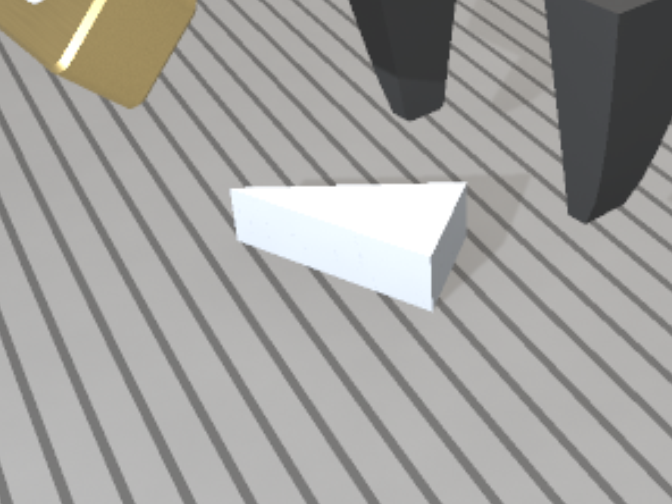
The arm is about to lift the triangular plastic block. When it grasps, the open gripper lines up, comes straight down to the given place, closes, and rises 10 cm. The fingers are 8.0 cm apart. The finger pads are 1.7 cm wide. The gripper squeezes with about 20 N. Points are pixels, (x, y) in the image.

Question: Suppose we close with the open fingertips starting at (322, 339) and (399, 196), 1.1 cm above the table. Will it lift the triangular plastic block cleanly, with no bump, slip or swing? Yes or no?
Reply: Yes
